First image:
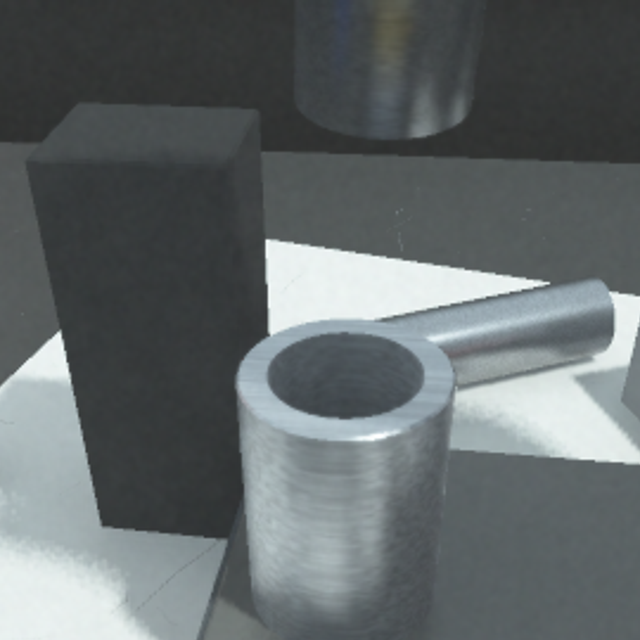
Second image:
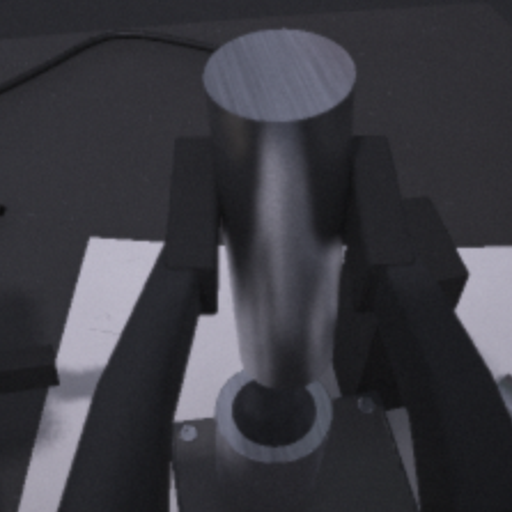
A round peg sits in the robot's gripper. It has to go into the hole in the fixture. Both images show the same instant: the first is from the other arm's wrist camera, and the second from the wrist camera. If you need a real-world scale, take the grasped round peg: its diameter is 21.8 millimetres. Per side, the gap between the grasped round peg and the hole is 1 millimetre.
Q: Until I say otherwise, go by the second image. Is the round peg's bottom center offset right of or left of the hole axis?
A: right

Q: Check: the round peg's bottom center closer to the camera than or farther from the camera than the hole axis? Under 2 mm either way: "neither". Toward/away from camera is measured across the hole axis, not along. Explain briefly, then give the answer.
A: The second image: bottom at (286, 348), hole at (274, 410)
The first image: bottom at (382, 97), hole at (345, 373)
Let g be the gap along the axis, d the offset away from the second image's camera, and s the offset to the right in the second image
s ≈ 1.2 mm
In the second image it looks 14.7 mm out along the axis: 0.46 g + 0.89 d - 0.01 s = 14.7
In the first image it looks 33.2 mm out along the axis: 0.84 g + 0.22 d + 0.49 s = 33.2
Solving: g = 39.9 mm, d = -4.1 mm
Final answer: closer

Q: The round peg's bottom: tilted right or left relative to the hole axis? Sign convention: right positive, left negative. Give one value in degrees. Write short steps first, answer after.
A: Bottom at (286, 348)
50 mm back along its center line: (283, 208)
If it were straight, that would be at (303, 194)
The difference has a component of 18.2 px left
At about 5.73 px/mm, that's 18.2 / 5.73 = 3.2 mm
Its top leans asin(3.2 / 50) = 4° that way, so its bottom points right
Final answer: 4

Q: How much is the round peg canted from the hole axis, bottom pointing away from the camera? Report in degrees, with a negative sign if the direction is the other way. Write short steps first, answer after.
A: If it were straight, the round peg would be seen about 33° from end-on
It's seen about 29° from end-on
Its top leans 33 - 29 = 4° closer to the camera, so its bottom points farther from the camera
Final answer: 4

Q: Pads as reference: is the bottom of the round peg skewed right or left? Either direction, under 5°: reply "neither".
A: neither
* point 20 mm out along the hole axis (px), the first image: (346, 248)
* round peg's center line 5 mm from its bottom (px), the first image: (385, 55)
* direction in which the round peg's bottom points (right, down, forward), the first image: [-0.01, 0.66, 0.75]
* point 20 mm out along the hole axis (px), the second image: (278, 375)
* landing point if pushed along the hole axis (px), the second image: (276, 422)
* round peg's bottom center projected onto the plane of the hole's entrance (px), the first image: (373, 375)
